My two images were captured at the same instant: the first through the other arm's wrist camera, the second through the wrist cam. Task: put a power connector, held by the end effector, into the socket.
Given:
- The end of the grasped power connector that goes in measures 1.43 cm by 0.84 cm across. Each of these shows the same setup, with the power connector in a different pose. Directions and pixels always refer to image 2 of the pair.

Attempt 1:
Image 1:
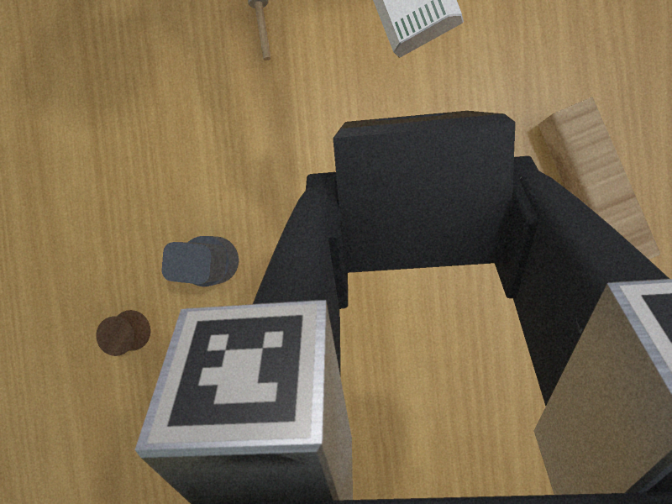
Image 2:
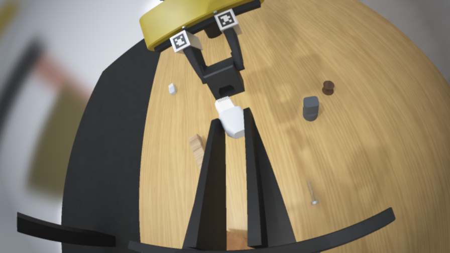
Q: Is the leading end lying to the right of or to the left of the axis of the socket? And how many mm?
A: Left, 2.8 mm
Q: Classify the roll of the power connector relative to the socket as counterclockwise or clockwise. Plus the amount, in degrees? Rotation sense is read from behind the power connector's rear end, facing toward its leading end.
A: Clockwise, 15°
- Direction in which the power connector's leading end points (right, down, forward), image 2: [-0.36, -0.68, 0.64]

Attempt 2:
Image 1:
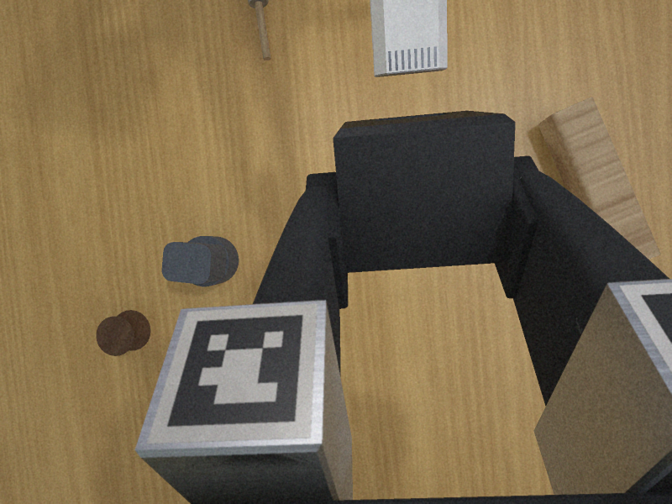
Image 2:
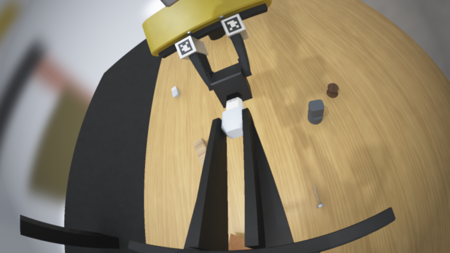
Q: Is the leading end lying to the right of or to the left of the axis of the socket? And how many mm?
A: 0.0 mm
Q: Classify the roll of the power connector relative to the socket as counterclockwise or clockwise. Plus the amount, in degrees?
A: 0°
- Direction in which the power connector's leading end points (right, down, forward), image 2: [0.03, -0.66, 0.75]

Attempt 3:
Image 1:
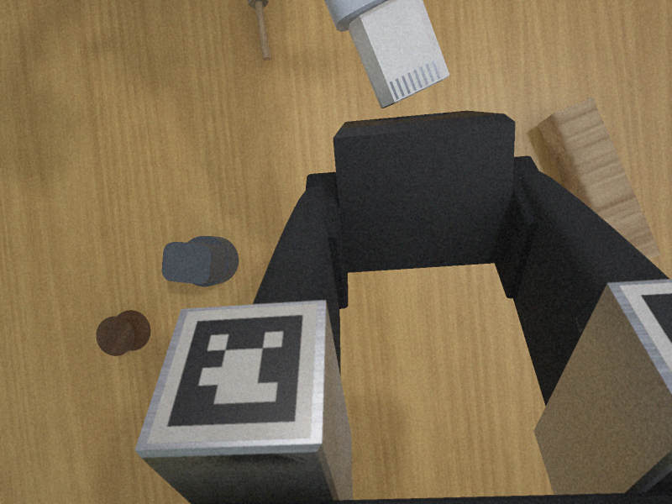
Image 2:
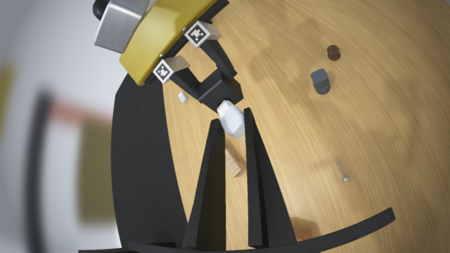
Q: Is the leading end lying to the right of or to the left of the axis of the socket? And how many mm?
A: Left, 1.5 mm
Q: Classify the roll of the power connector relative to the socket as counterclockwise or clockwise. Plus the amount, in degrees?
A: Counterclockwise, 3°
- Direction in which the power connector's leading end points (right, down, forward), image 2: [-0.32, -0.52, 0.80]

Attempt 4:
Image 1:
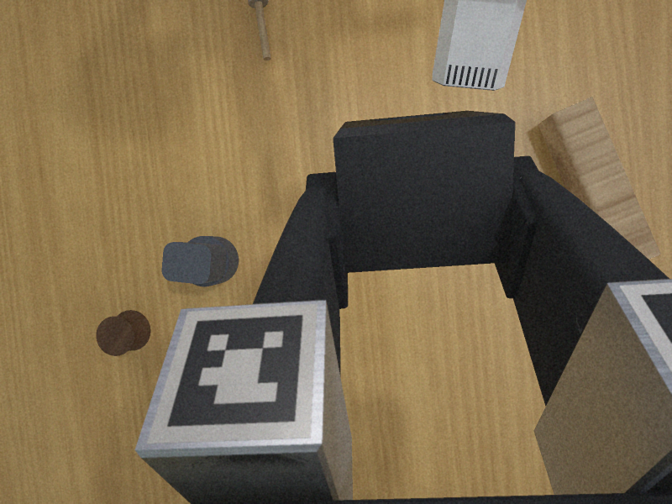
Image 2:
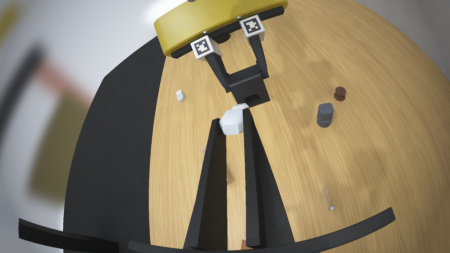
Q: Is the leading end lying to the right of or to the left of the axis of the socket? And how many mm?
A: Left, 11.0 mm
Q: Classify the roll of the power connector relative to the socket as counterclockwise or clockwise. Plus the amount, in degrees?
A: Clockwise, 8°
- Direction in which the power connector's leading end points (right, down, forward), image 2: [0.27, -0.47, 0.84]
